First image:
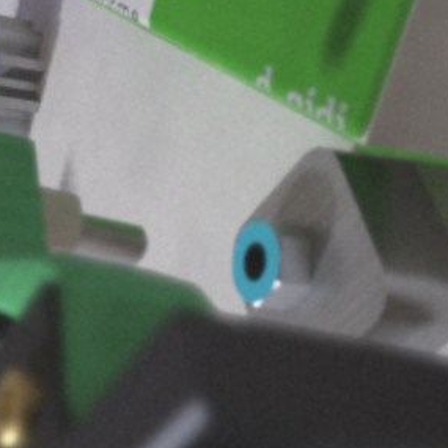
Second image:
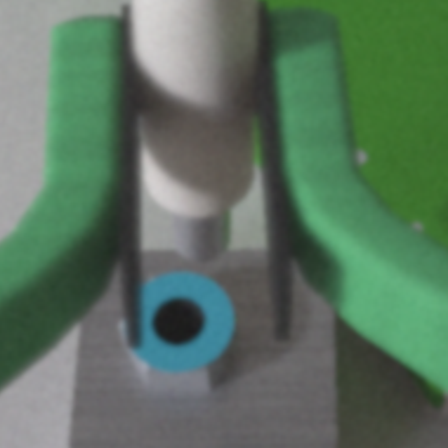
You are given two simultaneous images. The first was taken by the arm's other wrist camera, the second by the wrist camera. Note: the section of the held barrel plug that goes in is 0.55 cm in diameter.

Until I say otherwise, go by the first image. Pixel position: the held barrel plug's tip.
(141, 246)

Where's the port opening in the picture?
(254, 261)

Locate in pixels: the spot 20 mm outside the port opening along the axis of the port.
(131, 247)

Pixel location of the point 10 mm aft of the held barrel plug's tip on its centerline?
(72, 232)

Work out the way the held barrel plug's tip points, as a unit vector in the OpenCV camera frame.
[0.93, 0.22, 0.31]

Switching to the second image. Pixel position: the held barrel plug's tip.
(202, 242)

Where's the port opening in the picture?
(178, 321)

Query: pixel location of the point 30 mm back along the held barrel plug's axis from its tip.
(195, 26)

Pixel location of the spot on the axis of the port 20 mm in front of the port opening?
(162, 224)

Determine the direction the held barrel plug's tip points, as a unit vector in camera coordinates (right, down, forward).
[-0.01, 0.69, 0.72]

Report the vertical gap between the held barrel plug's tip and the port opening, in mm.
21 mm

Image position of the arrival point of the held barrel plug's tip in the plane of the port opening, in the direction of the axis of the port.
(214, 343)

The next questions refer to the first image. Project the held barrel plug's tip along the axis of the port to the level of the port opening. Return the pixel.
(274, 262)

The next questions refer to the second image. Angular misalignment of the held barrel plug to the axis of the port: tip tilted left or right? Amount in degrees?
left, 3.2°

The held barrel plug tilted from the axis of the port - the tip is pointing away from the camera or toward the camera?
toward

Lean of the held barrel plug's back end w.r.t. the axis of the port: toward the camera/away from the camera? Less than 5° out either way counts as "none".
none

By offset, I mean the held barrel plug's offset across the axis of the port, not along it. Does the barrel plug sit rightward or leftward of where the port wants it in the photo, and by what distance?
Rightward, 3 mm

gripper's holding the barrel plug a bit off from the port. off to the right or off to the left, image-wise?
to the right

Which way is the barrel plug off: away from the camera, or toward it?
toward

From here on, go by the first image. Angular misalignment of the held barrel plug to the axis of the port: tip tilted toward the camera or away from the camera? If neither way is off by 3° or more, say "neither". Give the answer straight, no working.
neither
